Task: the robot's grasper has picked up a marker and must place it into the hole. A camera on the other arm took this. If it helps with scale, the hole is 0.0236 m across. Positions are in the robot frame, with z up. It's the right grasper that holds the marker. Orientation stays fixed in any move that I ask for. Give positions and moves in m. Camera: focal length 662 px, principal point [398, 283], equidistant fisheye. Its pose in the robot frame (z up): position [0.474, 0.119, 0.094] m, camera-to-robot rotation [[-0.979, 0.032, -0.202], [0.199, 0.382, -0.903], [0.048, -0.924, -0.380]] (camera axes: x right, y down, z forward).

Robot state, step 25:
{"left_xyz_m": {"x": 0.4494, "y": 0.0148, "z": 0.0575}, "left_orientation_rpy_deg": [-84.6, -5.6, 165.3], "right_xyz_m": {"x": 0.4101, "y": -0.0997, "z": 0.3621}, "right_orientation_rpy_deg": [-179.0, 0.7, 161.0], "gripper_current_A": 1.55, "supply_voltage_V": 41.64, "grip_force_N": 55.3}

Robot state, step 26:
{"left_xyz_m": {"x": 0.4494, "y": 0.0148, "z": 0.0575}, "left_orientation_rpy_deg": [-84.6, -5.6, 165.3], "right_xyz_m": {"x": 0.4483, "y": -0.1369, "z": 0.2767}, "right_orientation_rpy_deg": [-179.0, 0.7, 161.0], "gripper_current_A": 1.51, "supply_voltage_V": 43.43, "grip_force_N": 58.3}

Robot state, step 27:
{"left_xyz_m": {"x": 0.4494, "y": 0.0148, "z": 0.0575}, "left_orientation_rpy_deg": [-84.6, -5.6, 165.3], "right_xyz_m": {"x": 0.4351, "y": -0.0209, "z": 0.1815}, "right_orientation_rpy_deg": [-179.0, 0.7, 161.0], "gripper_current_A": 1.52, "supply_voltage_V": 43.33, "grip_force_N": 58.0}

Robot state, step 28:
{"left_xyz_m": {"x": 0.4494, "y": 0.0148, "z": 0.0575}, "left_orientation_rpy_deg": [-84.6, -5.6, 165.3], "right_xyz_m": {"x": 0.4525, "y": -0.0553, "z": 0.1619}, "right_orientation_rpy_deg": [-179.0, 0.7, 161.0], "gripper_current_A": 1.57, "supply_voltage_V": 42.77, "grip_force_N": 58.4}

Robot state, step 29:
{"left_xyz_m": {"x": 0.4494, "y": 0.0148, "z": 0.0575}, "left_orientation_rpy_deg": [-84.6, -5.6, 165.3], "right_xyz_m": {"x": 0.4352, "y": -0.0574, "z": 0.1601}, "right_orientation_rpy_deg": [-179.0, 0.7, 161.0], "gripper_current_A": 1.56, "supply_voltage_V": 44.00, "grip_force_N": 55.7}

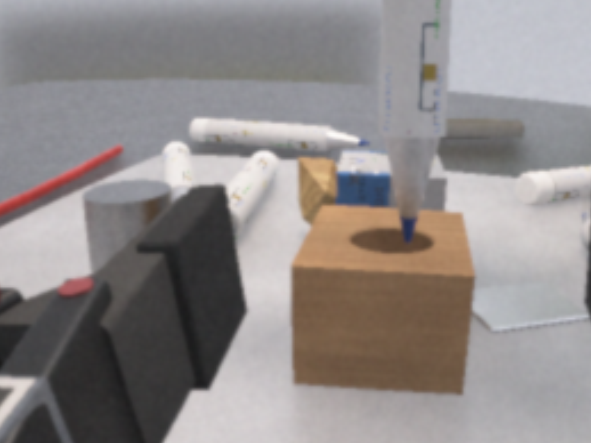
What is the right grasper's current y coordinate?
-0.0574 m
